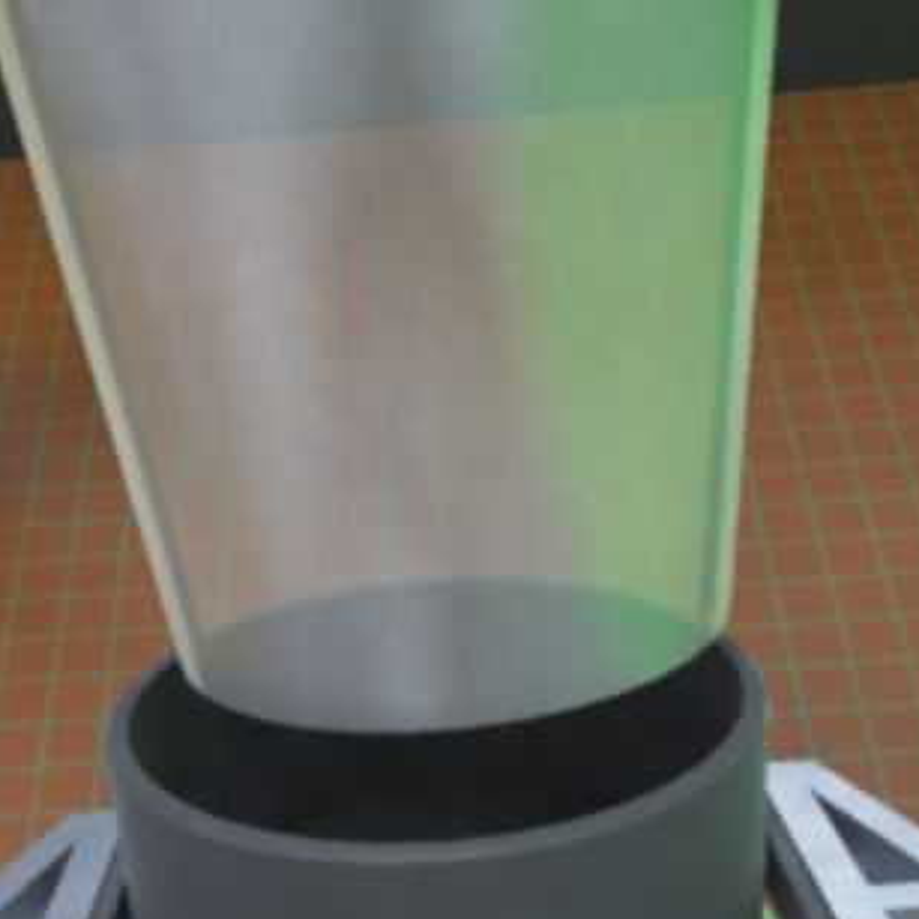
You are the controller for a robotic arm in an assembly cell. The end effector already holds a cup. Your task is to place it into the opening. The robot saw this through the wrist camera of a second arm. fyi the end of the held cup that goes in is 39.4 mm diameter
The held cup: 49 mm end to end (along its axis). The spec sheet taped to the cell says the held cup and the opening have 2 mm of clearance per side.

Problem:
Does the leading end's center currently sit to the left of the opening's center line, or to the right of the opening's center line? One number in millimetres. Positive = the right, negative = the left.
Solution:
2
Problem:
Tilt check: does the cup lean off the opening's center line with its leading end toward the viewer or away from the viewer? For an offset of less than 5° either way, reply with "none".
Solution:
none
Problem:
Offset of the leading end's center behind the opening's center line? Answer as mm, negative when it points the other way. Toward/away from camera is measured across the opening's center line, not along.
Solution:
4
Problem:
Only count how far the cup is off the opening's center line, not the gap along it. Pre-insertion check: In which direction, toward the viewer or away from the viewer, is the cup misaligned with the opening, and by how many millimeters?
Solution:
Away from the viewer, 4 mm
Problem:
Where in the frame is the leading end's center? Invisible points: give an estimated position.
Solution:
[452, 616]
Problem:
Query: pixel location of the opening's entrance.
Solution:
[433, 691]
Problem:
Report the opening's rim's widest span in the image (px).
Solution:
619 px
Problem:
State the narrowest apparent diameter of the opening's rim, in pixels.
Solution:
257 px
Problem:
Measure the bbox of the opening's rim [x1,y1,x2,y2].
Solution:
[126, 583, 743, 843]
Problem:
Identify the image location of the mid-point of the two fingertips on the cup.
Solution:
[394, 9]
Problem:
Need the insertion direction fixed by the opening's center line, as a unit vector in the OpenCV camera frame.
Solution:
[0.07, 0.90, 0.42]
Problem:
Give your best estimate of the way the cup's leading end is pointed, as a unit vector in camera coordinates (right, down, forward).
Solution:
[0.11, 0.91, 0.40]
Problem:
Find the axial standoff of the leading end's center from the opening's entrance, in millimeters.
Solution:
4 mm
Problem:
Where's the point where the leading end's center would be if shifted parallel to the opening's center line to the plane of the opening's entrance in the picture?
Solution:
[455, 665]
